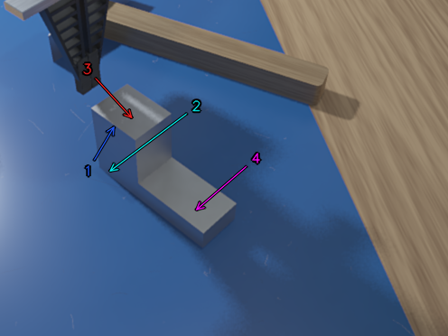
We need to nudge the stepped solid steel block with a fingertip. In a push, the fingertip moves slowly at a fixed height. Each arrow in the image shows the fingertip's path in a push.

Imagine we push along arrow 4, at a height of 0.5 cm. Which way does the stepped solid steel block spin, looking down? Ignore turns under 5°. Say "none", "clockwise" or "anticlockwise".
clockwise
